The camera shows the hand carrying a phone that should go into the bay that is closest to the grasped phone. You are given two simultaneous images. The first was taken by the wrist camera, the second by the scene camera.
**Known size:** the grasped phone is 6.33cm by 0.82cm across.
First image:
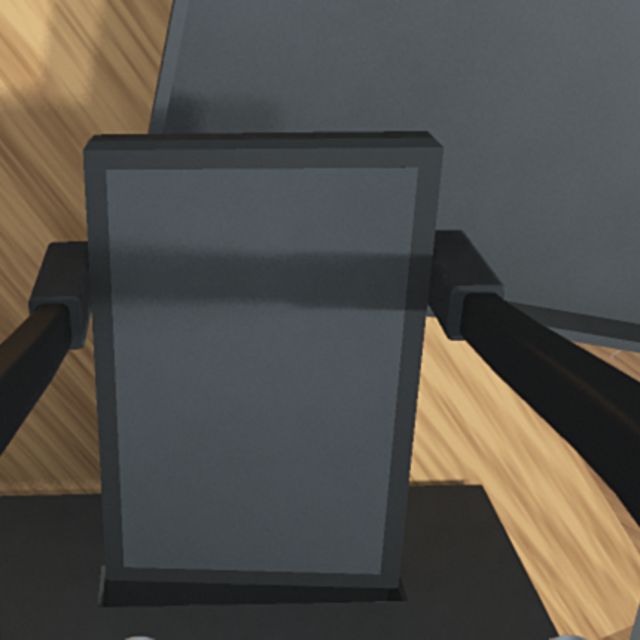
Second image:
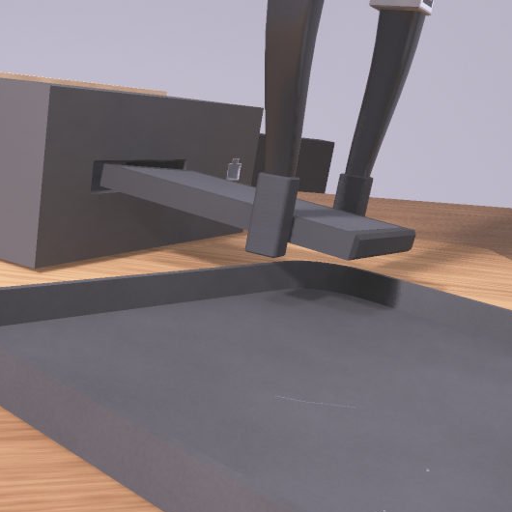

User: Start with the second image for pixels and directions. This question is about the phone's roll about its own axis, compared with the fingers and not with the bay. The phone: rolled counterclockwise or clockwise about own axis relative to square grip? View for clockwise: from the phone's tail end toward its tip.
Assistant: clockwise
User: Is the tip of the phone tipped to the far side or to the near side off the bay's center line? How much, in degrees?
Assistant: 1° to the far side
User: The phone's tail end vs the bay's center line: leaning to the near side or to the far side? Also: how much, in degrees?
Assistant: 1° to the near side
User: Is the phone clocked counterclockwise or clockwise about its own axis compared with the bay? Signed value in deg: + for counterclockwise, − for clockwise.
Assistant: -3
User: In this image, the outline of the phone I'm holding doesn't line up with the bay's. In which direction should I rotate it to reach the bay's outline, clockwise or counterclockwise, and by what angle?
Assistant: Counterclockwise, 3°.
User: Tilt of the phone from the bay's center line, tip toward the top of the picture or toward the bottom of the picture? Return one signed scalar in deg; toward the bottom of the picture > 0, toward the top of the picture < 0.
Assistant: -4
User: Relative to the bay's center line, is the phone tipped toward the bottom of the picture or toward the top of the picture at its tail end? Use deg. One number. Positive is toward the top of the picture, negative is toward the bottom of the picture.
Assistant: -4
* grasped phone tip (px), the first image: [249, 575]
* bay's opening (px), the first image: [249, 582]
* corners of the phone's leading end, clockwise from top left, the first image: [115, 563], [385, 571], [389, 588], [113, 580]
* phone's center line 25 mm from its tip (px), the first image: [251, 482]
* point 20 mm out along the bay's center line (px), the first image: [250, 513]
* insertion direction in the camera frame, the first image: [0.05, 0.90, 0.43]
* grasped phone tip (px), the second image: [146, 176]
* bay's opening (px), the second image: [142, 175]
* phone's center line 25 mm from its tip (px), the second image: [199, 191]
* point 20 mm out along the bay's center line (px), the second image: [185, 183]
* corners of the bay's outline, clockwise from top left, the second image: [94, 163], [185, 161], [182, 185], [91, 191]
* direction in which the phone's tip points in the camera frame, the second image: [-0.78, -0.34, 0.52]
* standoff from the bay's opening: 2 mm
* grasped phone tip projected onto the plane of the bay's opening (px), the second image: [142, 175]
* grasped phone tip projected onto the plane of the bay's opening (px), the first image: [249, 582]
